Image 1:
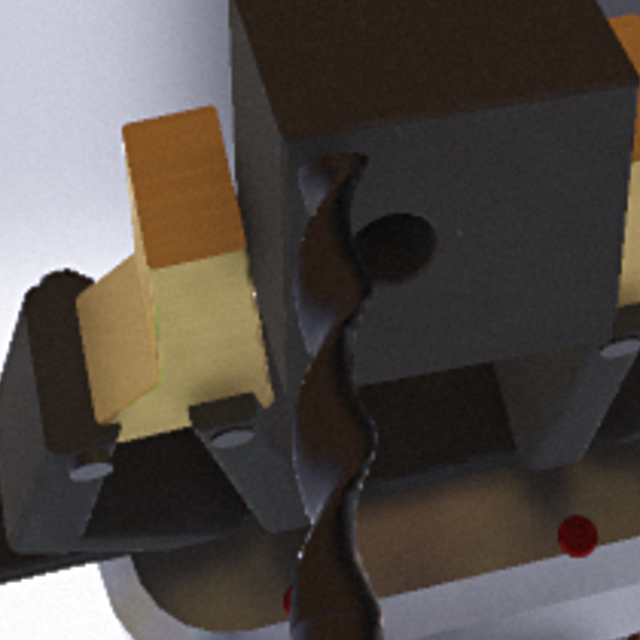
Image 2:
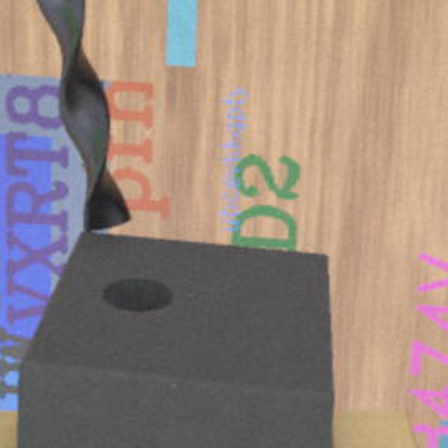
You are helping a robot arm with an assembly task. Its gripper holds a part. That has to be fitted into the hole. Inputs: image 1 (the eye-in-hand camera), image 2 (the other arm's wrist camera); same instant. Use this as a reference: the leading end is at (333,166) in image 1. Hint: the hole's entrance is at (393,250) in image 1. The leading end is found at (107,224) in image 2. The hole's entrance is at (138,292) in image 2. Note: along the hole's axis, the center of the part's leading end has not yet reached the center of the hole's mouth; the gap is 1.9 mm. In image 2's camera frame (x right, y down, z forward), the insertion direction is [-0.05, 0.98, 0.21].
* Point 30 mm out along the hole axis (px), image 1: (497,527)
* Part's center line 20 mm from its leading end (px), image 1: (334,348)
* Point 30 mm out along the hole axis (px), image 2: (149,31)
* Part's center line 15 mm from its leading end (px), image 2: (83,108)
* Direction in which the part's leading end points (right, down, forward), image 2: [0.18, 0.97, 0.17]
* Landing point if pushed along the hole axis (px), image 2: (107,239)
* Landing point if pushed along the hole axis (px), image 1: (327,151)
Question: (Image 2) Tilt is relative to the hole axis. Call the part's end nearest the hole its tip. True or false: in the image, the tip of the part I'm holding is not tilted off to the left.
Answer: True
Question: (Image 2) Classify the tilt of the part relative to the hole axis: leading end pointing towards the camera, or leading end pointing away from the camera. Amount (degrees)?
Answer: 2° towards
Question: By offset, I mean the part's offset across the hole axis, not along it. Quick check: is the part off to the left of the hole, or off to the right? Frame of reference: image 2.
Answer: It's off to the left.
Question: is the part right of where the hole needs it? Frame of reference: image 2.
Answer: no
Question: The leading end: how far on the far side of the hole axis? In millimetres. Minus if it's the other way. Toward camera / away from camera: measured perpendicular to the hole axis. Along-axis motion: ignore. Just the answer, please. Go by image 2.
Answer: 13
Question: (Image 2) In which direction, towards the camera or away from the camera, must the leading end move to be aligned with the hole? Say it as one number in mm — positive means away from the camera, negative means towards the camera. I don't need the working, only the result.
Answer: -13
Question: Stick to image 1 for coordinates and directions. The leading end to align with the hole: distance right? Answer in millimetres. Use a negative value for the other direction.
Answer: 2
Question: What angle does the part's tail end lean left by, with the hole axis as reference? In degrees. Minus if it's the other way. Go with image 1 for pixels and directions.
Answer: 13
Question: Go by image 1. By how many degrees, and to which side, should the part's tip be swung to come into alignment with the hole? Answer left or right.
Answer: 13 degrees, left
